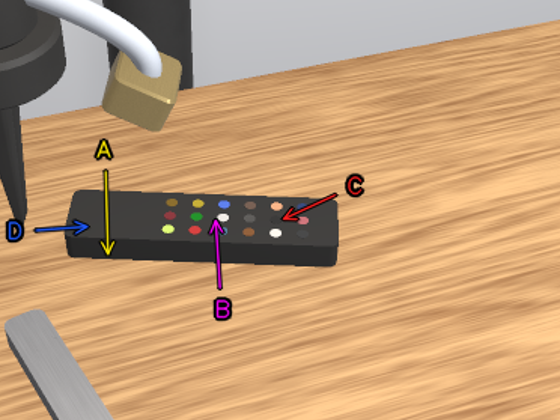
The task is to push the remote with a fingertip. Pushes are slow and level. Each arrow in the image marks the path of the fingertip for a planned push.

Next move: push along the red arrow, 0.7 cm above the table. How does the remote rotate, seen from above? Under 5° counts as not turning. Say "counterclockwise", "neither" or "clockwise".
clockwise
